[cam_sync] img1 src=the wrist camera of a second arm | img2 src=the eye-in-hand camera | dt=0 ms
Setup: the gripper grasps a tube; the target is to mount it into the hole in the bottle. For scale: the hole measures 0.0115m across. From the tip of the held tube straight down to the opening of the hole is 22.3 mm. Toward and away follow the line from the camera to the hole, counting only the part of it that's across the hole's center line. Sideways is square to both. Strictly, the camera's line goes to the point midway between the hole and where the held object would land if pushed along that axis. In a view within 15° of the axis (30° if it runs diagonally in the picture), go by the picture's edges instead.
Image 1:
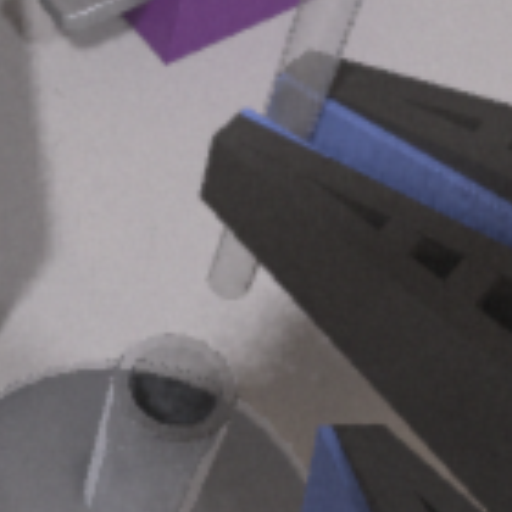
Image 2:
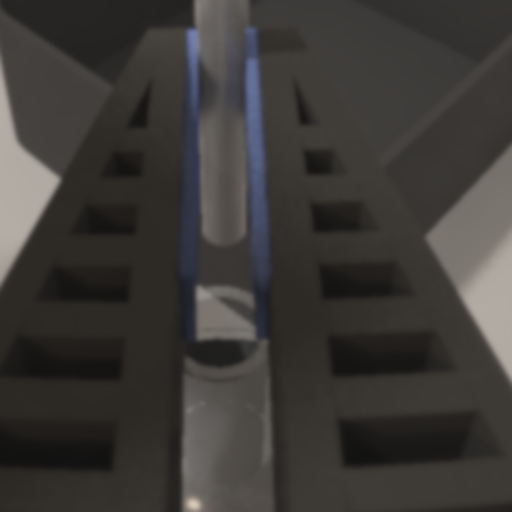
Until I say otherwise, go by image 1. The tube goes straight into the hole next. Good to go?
Yes. It's lined up and straight, so guide it straight in.
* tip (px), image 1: (229, 281)
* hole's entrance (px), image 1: (175, 385)
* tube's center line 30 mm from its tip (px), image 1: (304, 74)
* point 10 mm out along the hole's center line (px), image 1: (191, 340)
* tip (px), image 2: (224, 229)
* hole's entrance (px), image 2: (219, 331)
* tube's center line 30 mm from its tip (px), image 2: (222, 11)
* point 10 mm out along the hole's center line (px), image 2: (218, 285)
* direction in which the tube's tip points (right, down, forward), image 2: [0.00, 0.78, 0.62]
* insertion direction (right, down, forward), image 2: [0.01, 0.78, 0.62]
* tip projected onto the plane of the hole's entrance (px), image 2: (225, 341)
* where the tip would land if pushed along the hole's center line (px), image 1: (190, 388)
